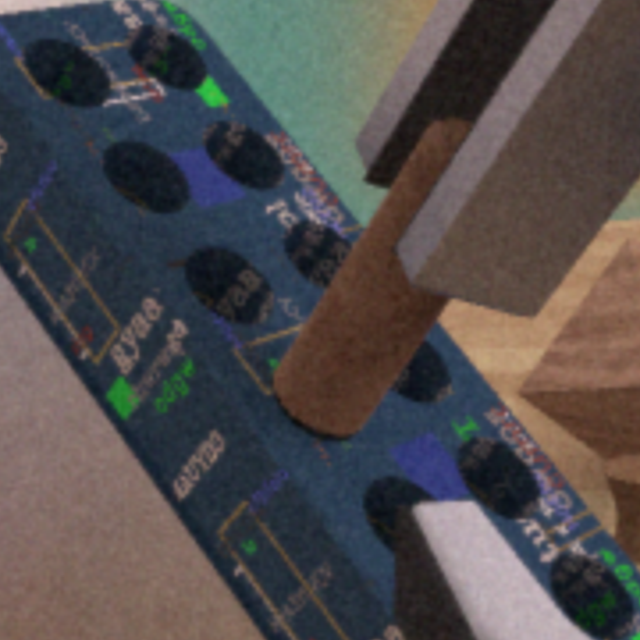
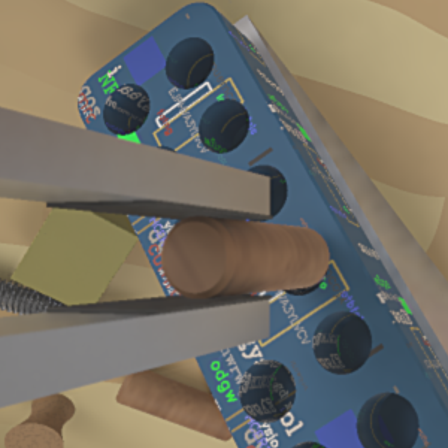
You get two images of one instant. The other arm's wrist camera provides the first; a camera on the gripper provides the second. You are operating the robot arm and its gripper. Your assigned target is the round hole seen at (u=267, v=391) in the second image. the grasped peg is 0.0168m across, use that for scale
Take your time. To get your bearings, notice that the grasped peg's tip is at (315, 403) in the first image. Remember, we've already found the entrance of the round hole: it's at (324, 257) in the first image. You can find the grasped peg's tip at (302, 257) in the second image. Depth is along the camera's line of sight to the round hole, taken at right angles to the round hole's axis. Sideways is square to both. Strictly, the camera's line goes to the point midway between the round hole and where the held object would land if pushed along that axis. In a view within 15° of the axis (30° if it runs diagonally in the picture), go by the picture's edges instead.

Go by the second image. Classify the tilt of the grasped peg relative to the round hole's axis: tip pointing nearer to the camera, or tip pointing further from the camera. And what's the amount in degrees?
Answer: Further, 2°

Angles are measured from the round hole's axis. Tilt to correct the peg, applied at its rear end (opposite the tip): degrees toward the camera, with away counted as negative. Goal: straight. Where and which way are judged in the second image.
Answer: -2°

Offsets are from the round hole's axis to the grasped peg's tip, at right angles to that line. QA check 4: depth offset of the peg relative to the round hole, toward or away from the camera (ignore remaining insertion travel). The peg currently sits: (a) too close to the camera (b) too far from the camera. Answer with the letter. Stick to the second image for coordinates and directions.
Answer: a

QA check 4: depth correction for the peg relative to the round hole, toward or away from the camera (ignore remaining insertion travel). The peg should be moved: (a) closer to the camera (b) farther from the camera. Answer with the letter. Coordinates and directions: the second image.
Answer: b

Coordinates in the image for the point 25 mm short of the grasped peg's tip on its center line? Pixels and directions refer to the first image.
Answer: (392, 287)

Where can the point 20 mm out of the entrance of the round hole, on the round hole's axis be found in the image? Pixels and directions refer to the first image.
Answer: (385, 179)

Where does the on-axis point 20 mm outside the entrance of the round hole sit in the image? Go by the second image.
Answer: (227, 395)

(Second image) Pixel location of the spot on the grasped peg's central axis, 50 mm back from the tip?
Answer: (197, 257)

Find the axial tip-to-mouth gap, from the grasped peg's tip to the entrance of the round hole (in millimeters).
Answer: 1 mm

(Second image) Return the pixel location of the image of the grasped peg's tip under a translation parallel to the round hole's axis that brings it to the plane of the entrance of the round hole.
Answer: (304, 258)

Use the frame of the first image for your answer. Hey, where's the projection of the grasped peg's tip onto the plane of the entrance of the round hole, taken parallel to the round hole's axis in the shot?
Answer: (312, 407)
